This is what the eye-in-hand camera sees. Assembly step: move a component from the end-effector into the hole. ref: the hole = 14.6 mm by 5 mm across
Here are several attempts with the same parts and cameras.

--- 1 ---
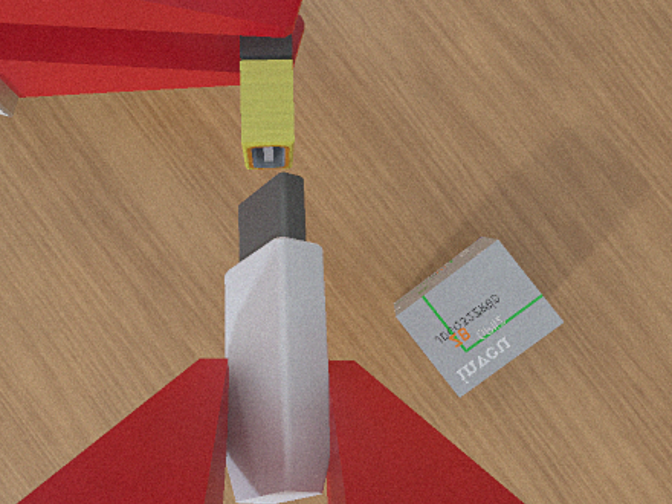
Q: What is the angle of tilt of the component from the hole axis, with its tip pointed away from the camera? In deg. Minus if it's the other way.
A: 16
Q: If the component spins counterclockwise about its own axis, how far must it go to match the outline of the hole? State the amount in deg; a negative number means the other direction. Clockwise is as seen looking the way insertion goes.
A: 32

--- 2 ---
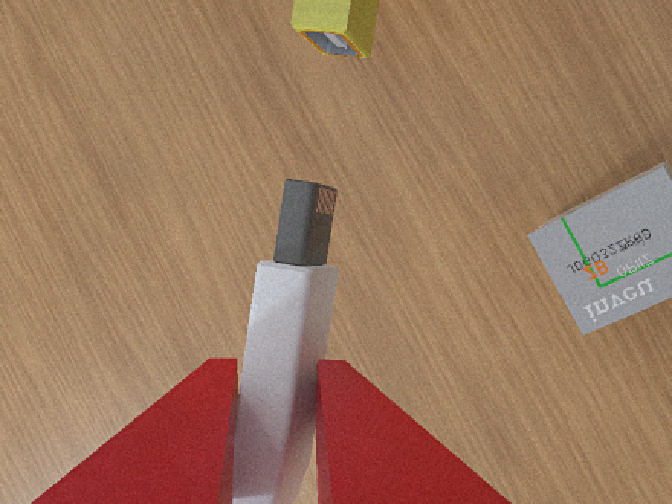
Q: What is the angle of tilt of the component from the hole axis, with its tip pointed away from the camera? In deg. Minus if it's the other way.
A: 0
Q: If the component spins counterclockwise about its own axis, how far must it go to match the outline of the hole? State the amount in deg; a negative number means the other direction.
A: 0

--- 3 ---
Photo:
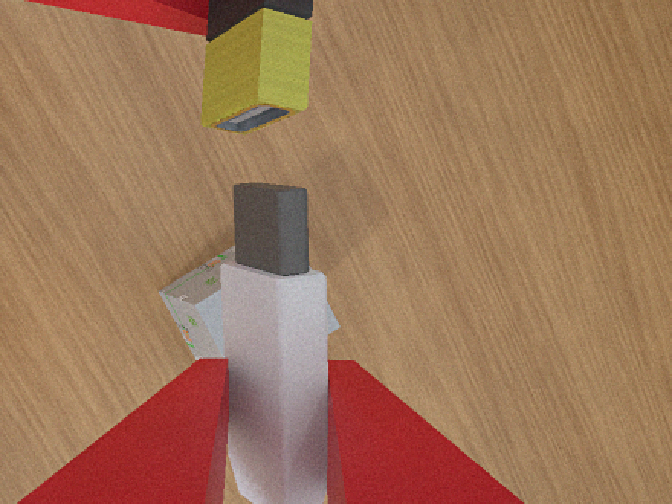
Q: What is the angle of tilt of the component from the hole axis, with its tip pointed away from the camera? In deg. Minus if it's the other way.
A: -17
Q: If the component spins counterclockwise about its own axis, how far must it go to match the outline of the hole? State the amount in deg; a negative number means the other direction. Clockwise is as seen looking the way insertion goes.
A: 1

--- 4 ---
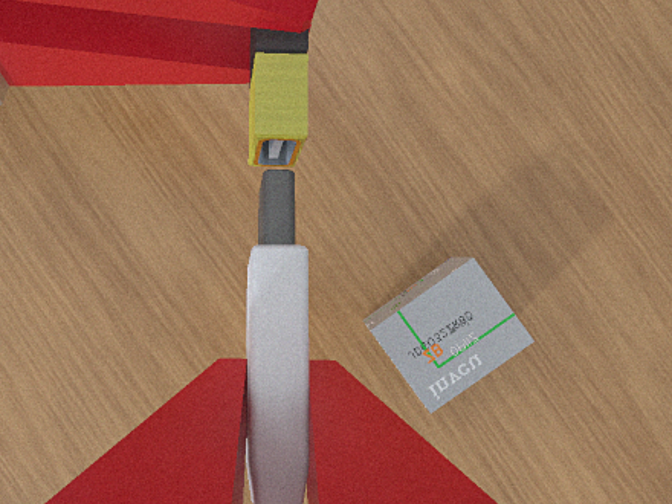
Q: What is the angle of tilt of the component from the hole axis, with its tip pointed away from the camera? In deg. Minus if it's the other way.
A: 4
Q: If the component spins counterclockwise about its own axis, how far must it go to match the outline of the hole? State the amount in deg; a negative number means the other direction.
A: -1

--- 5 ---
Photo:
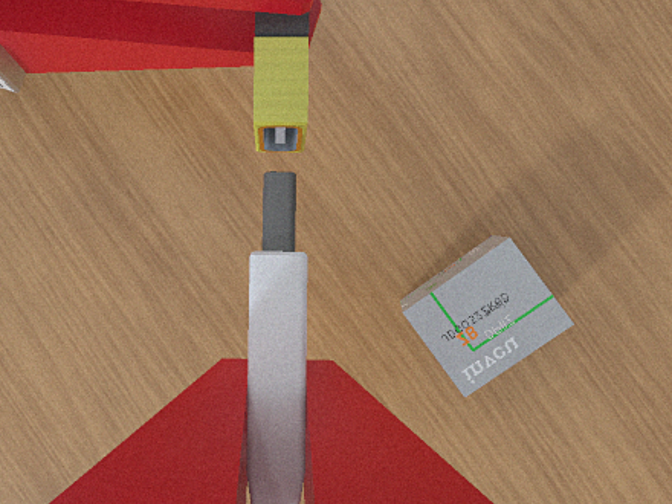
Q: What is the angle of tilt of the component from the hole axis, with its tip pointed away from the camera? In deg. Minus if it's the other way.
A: 0
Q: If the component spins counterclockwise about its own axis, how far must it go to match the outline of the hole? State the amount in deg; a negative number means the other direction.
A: 0

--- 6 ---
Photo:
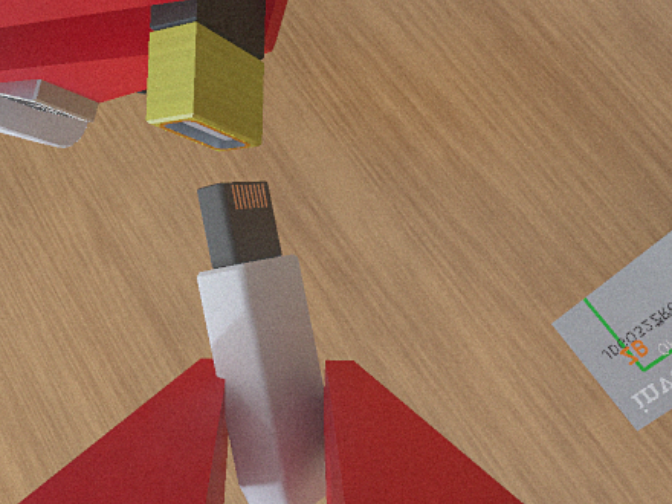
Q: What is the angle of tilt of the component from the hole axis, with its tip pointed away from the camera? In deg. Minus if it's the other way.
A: -6
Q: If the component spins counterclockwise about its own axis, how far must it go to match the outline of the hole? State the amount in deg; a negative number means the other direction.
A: 0

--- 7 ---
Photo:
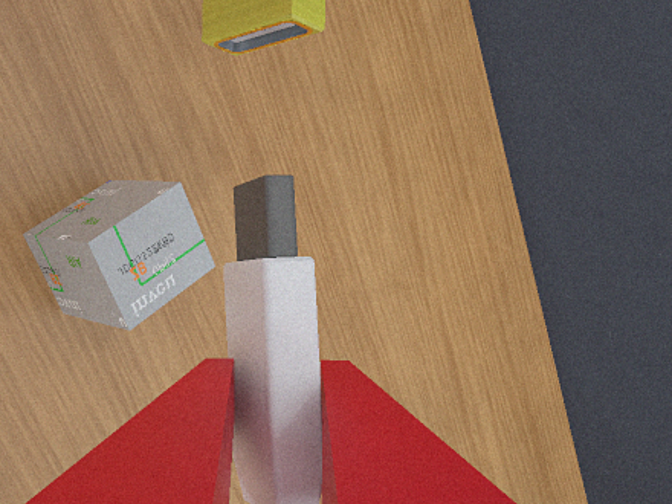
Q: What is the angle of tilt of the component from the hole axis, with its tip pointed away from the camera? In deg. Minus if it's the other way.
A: -5
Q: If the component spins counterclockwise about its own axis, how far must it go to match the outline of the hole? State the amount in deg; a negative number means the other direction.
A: -29

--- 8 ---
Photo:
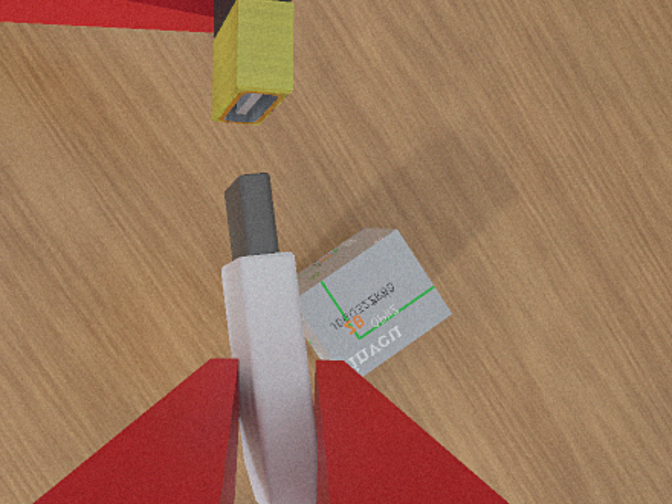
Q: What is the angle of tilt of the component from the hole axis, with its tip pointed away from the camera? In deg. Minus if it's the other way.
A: -2
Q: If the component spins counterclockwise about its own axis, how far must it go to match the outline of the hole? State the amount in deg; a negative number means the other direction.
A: -3
